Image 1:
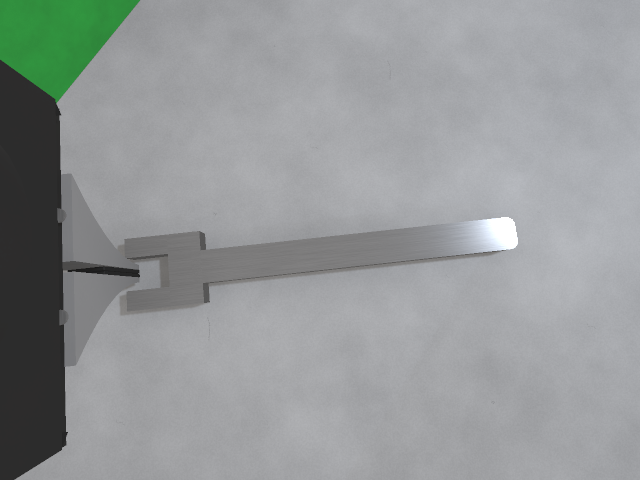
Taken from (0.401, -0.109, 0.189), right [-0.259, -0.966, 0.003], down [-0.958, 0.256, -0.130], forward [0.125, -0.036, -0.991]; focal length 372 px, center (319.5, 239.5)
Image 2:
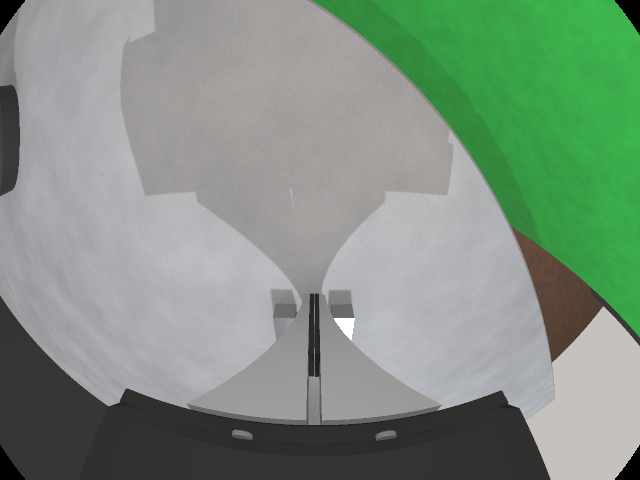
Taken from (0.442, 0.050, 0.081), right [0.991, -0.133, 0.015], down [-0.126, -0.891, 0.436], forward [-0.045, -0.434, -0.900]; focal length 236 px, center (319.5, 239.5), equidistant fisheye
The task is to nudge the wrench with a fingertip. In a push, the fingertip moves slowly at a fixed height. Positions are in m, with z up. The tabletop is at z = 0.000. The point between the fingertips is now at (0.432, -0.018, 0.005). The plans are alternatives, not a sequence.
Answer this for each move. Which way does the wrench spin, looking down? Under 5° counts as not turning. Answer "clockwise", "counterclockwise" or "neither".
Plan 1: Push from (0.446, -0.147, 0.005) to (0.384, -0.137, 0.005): clockwise
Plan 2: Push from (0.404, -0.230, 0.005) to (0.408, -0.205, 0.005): neither
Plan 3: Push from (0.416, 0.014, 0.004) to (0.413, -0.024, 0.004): neither
